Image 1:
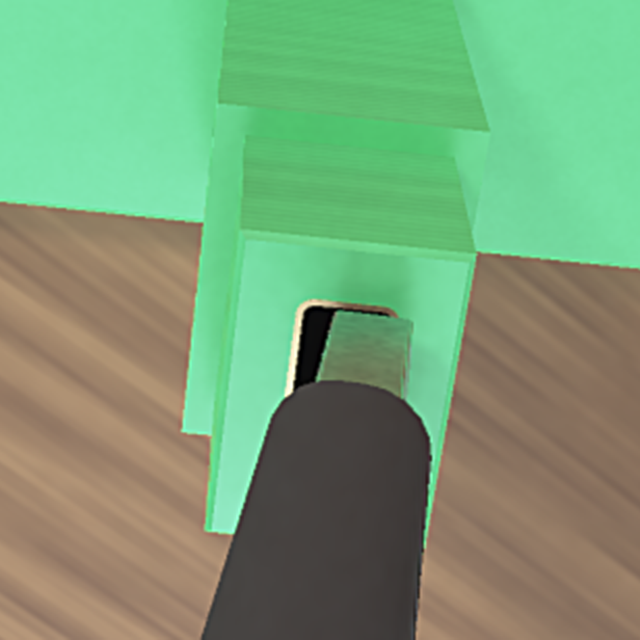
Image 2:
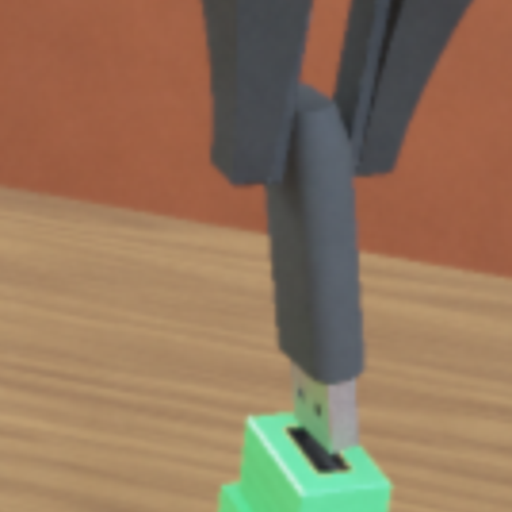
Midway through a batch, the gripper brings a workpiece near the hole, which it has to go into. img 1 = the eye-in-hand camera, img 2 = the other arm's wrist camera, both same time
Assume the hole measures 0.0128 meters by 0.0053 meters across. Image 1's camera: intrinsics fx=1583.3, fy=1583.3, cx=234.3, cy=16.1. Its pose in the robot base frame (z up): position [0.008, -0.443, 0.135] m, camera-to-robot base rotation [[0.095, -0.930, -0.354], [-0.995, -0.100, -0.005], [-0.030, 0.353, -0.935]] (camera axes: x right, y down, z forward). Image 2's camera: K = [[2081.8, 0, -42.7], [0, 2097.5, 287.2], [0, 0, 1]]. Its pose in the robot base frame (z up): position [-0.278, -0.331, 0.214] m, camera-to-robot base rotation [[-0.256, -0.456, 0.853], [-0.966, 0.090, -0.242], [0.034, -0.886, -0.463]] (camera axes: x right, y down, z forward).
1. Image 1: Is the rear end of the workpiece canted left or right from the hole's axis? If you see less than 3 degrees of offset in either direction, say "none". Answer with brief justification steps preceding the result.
Tip at (367, 407)
10 mm back along its center line: (347, 503)
If it were straight, that would be at (376, 521)
The difference has a component of 27.4 px left
At about 19.44 px/mm, that's 27.4 / 19.44 = 1.4 mm
Its rear end leans asin(1.4 / 10) = 8° that way, so its tip points right
So: left

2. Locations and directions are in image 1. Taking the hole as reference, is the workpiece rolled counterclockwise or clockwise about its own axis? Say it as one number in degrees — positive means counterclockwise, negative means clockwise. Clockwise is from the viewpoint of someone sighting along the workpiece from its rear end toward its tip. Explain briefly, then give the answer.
Across its tip, its midline runs from (328, 402) to (406, 413)
Matched to the hole, that would run from (328, 400) to (406, 415)
So it's rolled about 4° counterclockwise
So: 4

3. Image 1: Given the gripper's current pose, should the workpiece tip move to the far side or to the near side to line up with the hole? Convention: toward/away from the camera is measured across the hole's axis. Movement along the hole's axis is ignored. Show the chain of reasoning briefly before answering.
Image 1: tip at (367, 407), hole at (335, 401)
Image 2: tip at (326, 432), hole at (317, 449)
Let g be the gap along the axis, d the offset away from image 1's camera, and s the offset to the right in image 1
s ≈ 1.8 mm
In image 1 it looks 0.4 mm out along the axis: 0.56 g + 0.83 d - 0.01 s = 0.4
In image 2 it looks 2.5 mm out along the axis: 0.86 g - 0.41 d + 0.32 s = 2.5
Solving: g = 1.9 mm, d = -0.8 mm
So: far side

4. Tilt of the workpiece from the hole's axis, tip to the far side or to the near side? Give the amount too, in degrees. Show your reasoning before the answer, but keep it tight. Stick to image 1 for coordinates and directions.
If it were straight, the workpiece would be seen about 35° from end-on
It's seen about 29° from end-on
Its rear end leans 35 - 29 = 6° to the near side, so its tip points to the far side
So: far side, 6 degrees
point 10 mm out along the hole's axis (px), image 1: (341, 511)
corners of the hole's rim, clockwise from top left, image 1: (303, 303), (394, 313), (365, 495), (279, 486)
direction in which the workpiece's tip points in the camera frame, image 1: [0.18, -0.26, 0.95]
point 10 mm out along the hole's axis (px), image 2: (325, 388)
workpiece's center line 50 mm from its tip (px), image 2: (302, 109)
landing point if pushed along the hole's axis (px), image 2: (325, 443)
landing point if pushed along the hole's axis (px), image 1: (365, 389)
